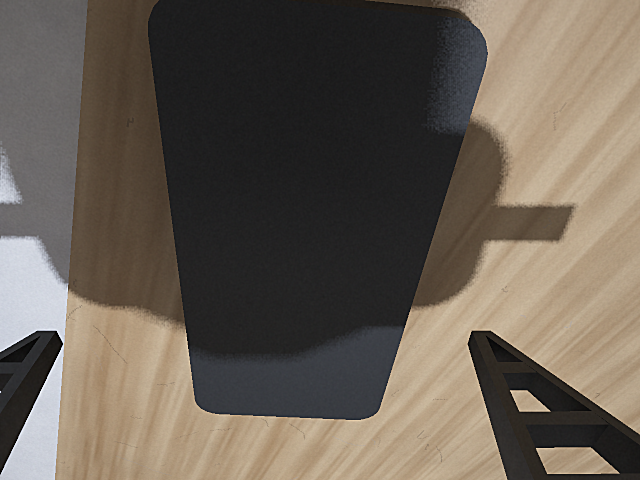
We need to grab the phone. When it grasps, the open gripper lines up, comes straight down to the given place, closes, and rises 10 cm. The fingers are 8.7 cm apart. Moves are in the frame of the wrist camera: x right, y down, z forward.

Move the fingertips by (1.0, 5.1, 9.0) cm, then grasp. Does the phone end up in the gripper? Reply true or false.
false

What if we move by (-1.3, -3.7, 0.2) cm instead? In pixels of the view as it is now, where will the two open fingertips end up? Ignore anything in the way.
(4, 165) and (406, 167)

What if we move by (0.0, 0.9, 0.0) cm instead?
(60, 380) and (469, 379)

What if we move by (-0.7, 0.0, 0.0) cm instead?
(28, 337) and (438, 337)

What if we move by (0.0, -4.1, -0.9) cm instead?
(32, 131) and (484, 134)

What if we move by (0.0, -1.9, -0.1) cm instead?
(58, 247) and (470, 248)

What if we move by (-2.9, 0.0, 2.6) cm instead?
(6, 316) and (329, 316)

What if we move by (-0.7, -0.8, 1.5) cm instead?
(64, 289) and (419, 290)

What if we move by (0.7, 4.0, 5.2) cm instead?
(174, 424) and (439, 423)
